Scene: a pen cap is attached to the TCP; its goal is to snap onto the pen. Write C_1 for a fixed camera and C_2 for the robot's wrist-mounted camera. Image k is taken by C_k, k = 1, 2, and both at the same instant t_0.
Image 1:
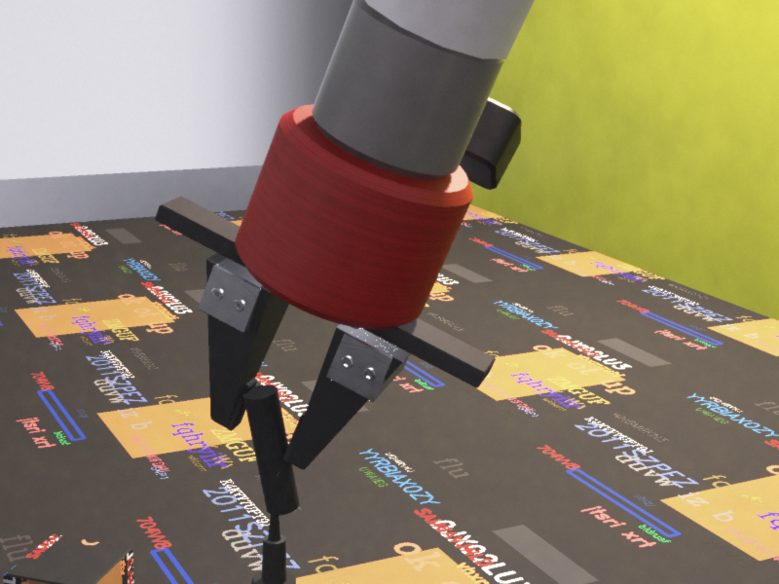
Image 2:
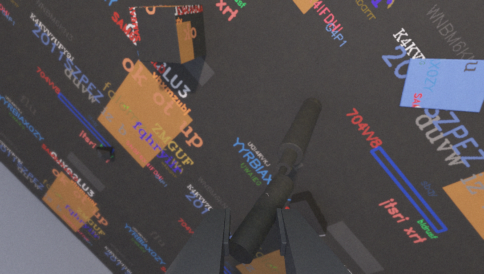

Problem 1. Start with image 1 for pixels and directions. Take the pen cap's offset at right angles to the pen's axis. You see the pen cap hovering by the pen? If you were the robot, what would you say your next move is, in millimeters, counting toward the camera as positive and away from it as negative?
-1.0 mm

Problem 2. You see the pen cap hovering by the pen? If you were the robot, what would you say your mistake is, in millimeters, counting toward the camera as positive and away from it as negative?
+1.0 mm

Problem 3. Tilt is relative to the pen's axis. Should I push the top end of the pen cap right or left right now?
Right

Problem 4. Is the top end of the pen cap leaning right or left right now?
Left

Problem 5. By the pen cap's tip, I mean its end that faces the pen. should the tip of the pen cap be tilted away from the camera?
no

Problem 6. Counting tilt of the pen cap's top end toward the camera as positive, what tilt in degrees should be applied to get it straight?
-2.8°
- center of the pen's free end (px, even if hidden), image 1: (274, 511)
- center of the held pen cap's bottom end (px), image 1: (283, 507)
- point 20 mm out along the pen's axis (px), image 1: (275, 457)
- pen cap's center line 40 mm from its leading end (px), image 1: (262, 401)
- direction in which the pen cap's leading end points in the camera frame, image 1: [0.15, 0.93, 0.33]
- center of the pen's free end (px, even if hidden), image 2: (278, 179)
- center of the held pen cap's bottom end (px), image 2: (283, 183)
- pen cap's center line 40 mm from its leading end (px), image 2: (243, 245)
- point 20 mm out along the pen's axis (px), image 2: (266, 204)
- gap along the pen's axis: 2.0 mm
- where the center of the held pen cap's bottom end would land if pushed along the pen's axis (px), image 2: (284, 180)
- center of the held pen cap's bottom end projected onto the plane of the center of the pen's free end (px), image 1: (283, 512)

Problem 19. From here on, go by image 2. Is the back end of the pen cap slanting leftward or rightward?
It slants leftward.

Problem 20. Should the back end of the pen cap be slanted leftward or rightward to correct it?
It should be slanted rightward.

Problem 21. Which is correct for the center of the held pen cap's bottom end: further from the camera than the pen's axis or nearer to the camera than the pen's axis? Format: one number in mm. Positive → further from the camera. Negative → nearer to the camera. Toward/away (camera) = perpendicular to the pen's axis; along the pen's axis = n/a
-1.0

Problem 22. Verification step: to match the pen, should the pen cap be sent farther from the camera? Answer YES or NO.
YES
